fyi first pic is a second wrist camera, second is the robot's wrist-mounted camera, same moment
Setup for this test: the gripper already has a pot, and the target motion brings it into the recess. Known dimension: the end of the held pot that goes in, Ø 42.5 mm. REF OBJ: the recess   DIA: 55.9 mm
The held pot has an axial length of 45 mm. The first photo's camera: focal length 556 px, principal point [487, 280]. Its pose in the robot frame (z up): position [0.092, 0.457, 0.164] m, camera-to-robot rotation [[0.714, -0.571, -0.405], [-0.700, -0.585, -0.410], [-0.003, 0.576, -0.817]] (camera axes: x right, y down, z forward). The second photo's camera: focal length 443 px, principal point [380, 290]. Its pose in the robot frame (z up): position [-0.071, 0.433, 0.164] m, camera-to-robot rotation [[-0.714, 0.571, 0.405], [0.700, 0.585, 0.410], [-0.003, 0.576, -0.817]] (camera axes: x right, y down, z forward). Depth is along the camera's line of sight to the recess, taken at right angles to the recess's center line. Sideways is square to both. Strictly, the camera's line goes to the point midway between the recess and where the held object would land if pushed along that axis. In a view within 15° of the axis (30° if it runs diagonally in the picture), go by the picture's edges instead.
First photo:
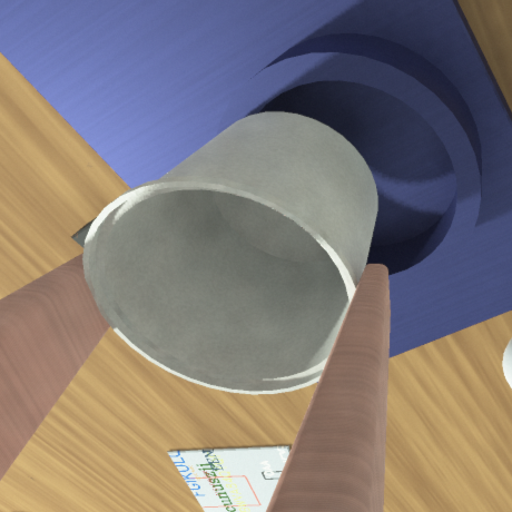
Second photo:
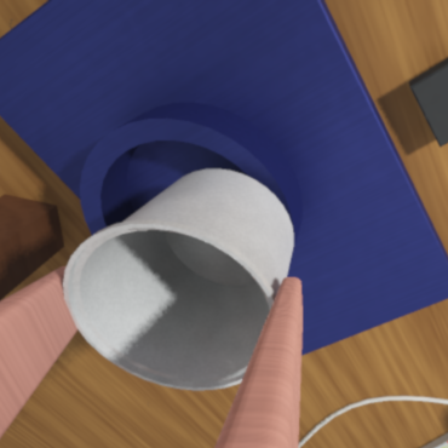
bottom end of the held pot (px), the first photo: [294, 194]
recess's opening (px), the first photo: [350, 190]
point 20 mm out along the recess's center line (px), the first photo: [332, 228]
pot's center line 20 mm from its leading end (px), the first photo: [268, 234]
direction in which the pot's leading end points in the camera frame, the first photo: [0.00, -0.58, 0.81]
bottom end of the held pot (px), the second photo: [228, 232]
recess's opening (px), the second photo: [190, 225]
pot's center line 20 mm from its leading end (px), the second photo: [208, 264]
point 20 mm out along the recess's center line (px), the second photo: [166, 256]
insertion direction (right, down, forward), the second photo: [0.00, -0.58, 0.82]
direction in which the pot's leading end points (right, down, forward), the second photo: [0.00, -0.57, 0.82]
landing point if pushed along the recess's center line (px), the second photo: [231, 227]
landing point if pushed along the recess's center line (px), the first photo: [298, 187]
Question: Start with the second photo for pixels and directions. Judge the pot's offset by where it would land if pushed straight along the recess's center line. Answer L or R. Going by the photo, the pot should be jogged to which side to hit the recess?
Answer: L
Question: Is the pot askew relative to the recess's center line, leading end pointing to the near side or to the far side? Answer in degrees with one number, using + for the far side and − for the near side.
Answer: 0
